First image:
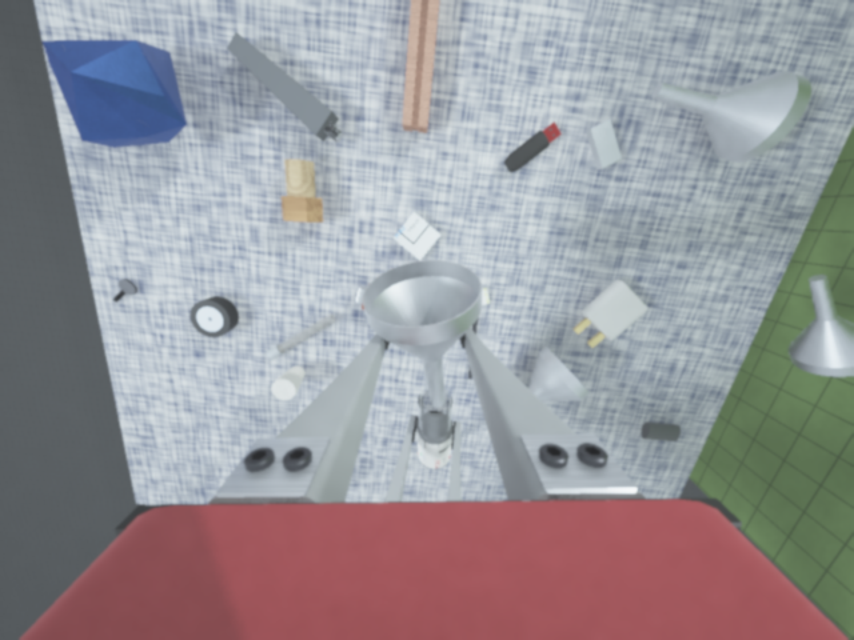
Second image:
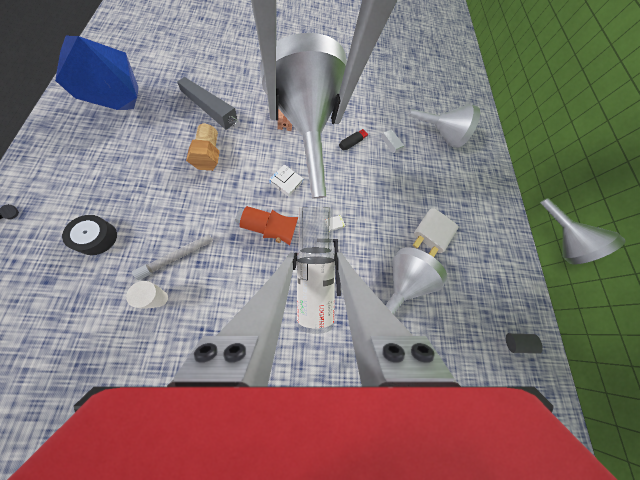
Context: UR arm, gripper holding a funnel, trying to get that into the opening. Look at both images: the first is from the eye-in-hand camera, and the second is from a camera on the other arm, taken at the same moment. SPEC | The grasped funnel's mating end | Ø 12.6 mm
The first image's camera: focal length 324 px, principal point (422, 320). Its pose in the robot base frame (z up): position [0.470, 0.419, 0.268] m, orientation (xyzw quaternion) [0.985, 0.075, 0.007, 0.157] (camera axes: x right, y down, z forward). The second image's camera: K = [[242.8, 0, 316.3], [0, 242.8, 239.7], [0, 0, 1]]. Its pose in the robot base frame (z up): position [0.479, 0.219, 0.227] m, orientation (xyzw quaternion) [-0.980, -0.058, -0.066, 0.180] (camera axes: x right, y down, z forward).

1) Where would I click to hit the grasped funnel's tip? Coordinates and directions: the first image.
(438, 400)
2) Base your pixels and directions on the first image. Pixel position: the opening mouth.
(435, 400)
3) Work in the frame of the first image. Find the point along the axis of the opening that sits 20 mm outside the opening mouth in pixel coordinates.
(435, 383)
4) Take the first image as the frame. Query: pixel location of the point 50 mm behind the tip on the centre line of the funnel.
(429, 344)
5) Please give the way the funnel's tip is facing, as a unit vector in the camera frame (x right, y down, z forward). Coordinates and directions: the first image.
[0.12, 0.78, 0.62]
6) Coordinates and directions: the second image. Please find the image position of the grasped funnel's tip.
(319, 197)
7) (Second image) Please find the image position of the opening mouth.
(315, 207)
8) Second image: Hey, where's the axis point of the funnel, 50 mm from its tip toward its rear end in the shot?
(310, 123)
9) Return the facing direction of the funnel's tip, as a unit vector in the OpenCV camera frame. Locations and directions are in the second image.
[0.12, 0.99, 0.03]
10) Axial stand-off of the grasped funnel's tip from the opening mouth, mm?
6.8 mm
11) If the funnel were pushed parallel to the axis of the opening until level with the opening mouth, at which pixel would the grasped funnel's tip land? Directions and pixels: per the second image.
(319, 207)
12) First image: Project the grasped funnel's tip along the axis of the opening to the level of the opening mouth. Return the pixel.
(438, 406)
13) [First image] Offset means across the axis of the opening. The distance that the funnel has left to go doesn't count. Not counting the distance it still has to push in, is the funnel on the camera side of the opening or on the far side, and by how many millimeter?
On the camera side, 4.2 mm.
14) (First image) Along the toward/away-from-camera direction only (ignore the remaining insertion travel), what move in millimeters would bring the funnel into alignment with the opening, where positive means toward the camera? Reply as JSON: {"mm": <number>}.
{"mm": -4.2}
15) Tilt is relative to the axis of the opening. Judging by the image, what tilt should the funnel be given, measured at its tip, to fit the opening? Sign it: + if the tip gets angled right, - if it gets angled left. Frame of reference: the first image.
-6°
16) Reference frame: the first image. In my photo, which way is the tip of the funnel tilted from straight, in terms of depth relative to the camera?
Toward the camera
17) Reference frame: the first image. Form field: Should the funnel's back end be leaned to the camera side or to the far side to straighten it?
The back end should be leaned 6° to the camera side.
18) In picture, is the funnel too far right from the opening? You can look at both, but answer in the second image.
Yes
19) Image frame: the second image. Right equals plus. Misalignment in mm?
2.4 mm
